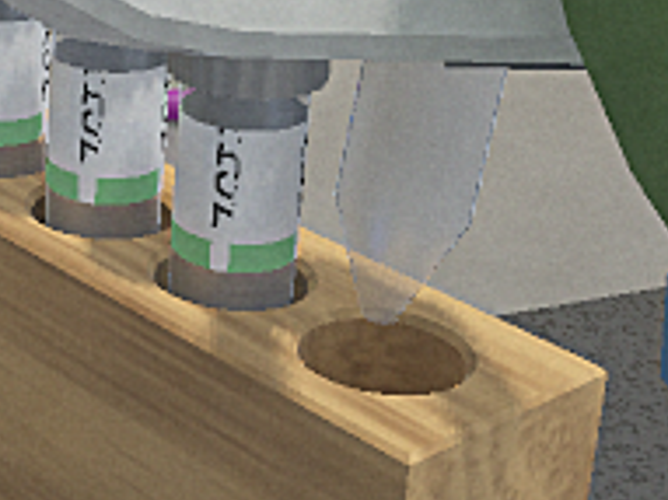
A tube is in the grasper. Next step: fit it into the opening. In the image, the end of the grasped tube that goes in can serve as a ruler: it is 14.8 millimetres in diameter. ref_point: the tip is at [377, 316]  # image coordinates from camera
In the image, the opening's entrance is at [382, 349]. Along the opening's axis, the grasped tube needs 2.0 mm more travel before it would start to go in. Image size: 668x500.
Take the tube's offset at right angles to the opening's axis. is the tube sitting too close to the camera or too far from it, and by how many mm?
too far from the camera, 4 mm

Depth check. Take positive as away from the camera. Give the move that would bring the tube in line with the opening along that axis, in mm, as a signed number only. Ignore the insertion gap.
-4

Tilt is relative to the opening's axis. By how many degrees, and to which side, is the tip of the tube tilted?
6° to the left

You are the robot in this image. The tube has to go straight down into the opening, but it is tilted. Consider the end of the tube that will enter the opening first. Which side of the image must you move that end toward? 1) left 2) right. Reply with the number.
2

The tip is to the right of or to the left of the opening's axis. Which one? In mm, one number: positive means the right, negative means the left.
-1

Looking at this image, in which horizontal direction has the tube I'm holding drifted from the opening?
To the left.
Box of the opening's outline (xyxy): [298, 311, 467, 391]
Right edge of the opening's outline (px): [467, 361]
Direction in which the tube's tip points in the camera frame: [-0.13, 0.94, 0.32]
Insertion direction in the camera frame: [-0.03, 0.94, 0.33]
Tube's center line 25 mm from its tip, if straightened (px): [400, 105]
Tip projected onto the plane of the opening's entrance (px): [376, 332]
